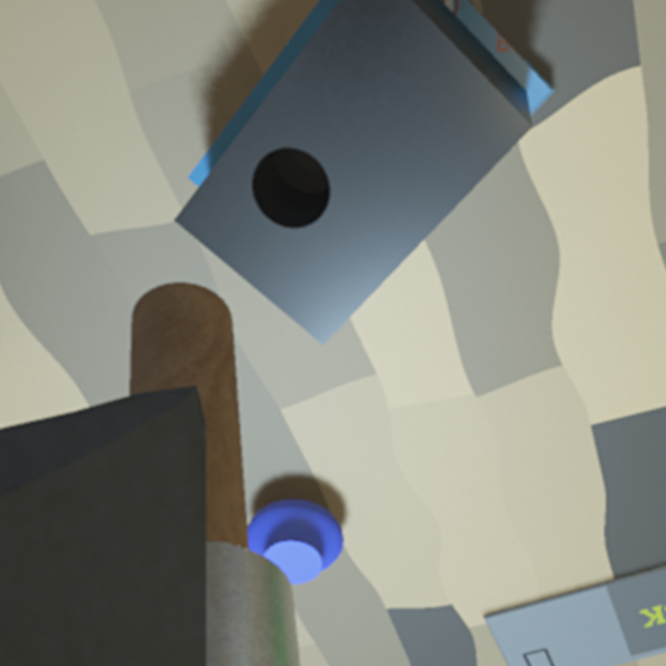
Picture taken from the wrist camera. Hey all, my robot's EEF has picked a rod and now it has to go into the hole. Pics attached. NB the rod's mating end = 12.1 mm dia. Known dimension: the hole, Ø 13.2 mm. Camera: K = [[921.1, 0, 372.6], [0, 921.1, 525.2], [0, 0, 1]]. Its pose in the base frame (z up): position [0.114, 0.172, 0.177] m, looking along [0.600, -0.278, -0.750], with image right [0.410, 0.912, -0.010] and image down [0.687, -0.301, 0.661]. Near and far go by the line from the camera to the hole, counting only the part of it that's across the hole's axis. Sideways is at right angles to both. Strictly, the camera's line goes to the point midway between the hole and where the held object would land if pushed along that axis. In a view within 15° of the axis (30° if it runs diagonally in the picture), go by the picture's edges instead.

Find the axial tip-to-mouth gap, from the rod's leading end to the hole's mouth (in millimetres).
51.3 mm
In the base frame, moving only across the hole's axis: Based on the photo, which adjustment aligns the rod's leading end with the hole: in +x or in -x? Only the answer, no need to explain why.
+x
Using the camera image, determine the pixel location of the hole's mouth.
(291, 189)
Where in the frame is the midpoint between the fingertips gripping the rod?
(210, 545)
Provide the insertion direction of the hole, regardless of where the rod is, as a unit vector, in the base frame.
[0.11, 0.05, -0.99]
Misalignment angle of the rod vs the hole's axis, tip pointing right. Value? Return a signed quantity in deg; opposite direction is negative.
-20
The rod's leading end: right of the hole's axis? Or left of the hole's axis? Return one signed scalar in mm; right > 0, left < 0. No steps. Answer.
-3.6
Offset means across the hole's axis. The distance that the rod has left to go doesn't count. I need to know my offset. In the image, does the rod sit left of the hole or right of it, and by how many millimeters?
Left of it, 3.6 mm
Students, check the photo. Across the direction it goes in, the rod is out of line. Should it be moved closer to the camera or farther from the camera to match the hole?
Closer
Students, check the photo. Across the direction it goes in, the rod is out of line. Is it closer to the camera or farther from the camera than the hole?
Farther
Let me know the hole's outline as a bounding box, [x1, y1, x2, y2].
[251, 147, 330, 228]
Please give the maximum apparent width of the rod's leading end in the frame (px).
101 px
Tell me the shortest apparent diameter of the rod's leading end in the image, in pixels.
77 px
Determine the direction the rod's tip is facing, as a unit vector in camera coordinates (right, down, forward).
[-0.14, -0.79, 0.59]
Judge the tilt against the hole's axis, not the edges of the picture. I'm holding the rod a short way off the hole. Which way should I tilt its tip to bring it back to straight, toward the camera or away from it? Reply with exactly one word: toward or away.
away
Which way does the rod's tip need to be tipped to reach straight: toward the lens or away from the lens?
Away from the lens, by 6°.
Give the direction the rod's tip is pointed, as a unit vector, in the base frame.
[-0.24, -0.05, -0.97]
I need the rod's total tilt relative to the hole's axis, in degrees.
21 degrees
